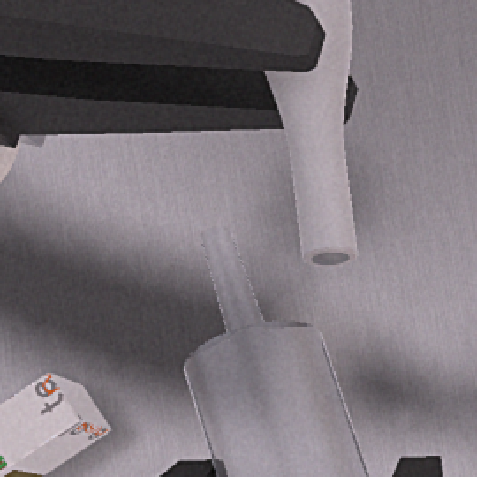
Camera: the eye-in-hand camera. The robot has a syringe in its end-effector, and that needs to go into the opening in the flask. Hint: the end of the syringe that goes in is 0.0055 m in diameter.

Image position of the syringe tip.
[215, 234]
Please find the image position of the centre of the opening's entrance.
[330, 258]
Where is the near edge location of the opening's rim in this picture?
[330, 252]
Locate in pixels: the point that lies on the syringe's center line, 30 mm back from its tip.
[275, 418]
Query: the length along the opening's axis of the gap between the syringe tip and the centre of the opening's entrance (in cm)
0.1 cm
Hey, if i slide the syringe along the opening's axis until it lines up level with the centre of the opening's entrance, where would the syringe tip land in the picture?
[215, 230]
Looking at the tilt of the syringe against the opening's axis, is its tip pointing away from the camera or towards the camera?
Away
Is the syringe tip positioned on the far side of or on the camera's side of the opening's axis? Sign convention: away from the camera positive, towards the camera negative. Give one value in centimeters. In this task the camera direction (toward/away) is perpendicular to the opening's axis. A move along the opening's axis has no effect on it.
-1.5
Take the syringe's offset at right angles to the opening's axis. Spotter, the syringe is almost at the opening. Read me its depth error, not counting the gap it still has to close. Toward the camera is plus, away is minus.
+15 mm
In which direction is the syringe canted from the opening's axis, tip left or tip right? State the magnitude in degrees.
Left, 11°
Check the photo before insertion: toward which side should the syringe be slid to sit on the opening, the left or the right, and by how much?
The right, 17 mm
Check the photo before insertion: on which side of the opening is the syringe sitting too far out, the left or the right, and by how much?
The left, 17 mm
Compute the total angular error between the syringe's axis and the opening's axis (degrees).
14°
